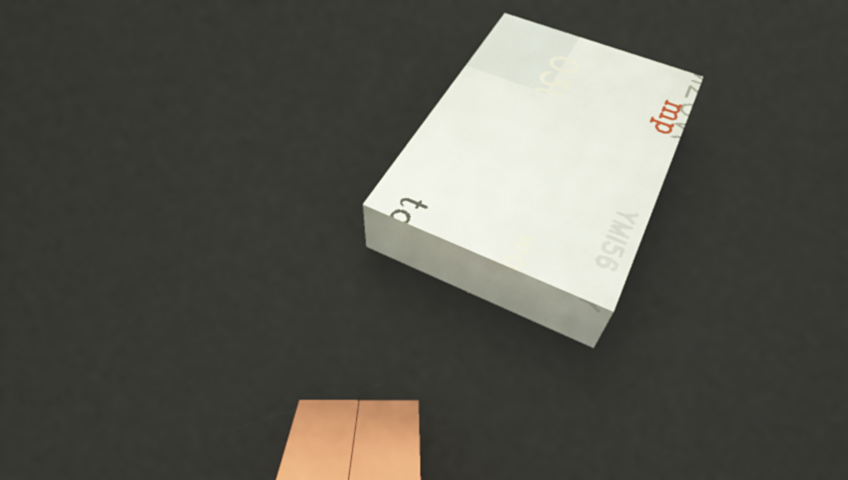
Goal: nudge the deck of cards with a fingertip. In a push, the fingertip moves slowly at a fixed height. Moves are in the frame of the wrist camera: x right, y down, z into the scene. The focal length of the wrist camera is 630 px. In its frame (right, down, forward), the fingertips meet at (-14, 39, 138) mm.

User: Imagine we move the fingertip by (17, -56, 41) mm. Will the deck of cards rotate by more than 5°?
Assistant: Yes.
